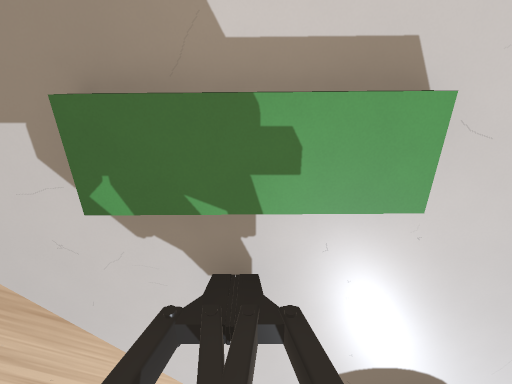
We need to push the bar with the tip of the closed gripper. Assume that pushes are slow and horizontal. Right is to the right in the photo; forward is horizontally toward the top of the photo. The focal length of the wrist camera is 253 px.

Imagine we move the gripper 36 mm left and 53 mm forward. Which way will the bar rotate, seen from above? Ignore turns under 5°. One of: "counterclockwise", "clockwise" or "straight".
clockwise
